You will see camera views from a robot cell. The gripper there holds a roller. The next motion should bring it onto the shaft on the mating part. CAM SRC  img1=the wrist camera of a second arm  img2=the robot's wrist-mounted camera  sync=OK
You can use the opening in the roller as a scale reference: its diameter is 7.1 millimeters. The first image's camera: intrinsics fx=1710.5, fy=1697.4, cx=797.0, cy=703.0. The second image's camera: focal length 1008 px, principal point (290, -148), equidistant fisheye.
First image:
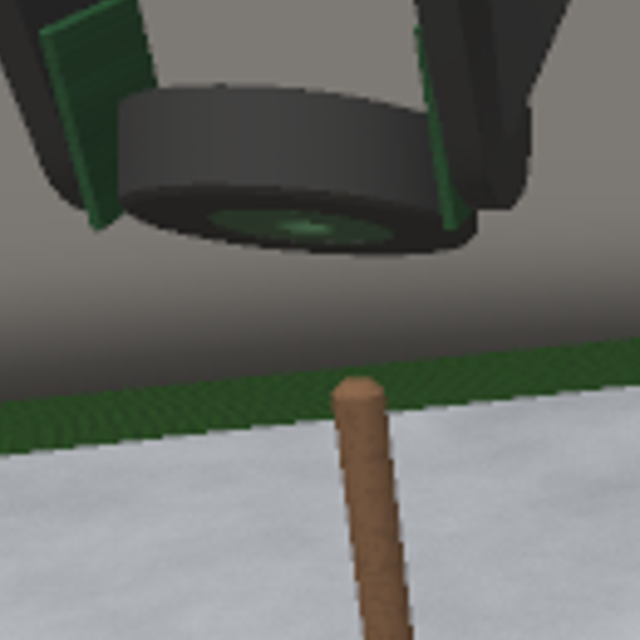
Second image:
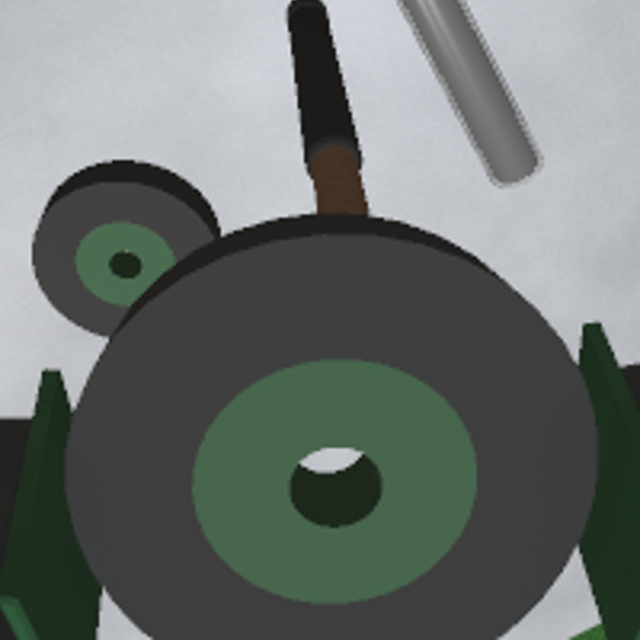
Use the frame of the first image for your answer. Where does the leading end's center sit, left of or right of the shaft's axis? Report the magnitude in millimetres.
Left, 4 mm

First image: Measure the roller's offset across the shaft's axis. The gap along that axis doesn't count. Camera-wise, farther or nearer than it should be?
Farther

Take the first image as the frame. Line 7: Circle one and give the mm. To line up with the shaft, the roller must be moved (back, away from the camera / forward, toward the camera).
Forward, toward the camera, 3 mm

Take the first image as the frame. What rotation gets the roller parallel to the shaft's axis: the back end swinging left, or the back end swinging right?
Left

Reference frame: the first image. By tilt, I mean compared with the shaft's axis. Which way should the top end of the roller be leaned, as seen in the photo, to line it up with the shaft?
Left

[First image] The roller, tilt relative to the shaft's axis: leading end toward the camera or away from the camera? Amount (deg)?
Toward, 18 deg

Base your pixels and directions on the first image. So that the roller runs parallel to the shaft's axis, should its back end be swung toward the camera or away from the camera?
Toward
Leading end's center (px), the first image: (302, 227)
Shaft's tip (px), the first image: (356, 381)
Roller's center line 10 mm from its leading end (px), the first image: (303, 142)
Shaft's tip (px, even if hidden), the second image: (364, 329)
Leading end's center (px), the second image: (327, 436)
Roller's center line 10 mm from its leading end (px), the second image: (334, 480)
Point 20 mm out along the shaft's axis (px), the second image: (388, 455)
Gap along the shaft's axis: 18 mm
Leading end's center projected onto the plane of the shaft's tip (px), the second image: (314, 321)
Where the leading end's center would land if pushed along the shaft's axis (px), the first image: (322, 377)

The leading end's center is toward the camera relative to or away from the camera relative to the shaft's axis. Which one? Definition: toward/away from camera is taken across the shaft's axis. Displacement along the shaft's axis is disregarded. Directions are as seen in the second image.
Toward
